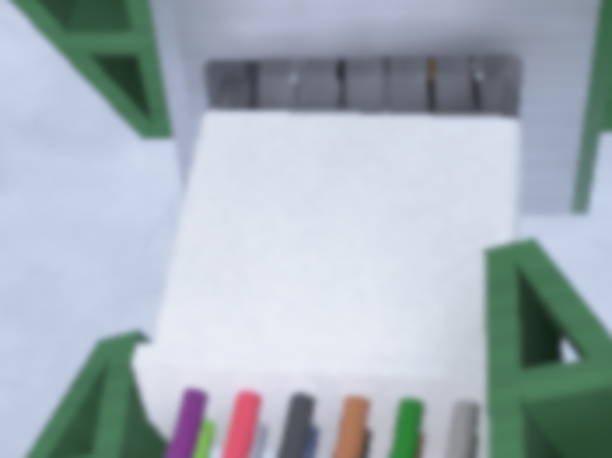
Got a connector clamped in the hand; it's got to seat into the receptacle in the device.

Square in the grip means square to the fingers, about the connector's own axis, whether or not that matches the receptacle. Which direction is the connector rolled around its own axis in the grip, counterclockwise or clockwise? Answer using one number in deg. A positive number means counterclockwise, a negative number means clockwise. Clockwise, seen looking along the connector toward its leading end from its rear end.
-20
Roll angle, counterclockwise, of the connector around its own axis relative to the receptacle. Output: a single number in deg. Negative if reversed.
+1
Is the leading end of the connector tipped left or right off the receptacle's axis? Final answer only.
right
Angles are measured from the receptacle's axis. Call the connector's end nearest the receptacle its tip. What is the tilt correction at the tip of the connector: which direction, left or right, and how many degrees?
Left, 5°
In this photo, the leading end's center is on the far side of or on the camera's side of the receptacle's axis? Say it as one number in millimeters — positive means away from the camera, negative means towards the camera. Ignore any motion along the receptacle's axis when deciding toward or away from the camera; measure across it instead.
+2.3
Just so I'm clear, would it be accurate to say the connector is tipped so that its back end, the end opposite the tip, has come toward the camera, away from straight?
No
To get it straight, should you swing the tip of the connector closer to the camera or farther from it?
farther
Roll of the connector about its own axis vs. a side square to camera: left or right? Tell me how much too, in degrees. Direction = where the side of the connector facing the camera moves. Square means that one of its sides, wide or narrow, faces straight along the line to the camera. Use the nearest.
left, 7°
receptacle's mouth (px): [363, 106]
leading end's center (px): [362, 156]
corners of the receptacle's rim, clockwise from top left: [201, 59], [524, 54], [516, 150], [214, 154]
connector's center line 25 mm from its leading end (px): [335, 380]
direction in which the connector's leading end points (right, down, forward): [0.09, -0.80, 0.59]
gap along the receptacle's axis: 4.2 mm
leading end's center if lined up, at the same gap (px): [363, 137]
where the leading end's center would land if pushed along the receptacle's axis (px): [362, 125]
